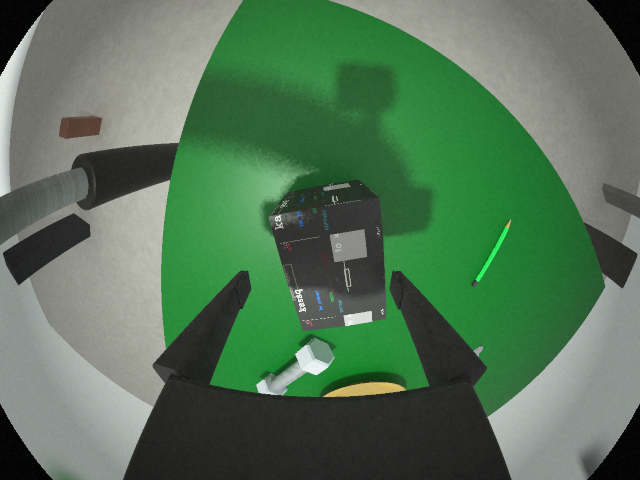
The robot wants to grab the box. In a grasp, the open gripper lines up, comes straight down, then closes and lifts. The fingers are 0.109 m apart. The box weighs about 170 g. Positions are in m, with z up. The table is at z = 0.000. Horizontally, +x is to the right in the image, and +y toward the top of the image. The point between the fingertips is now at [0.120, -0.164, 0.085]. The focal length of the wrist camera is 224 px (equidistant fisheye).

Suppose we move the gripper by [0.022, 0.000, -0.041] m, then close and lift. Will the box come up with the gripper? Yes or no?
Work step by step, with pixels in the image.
Open fingertips: [285, 256] and [401, 255]
Their height above the table: 0.044 m
Way in: clear.
The fingers overlap it by 0.042 m from their tips.
Width at the pads: 0.077 m
Once gripped, the pads press on it about 10° from head-on.
Weight: about 170 g
Center of mass: [333, 250], 0.005 m horizontally from the middle of where it's gripped
The pads can hold that.
Answer: Yes
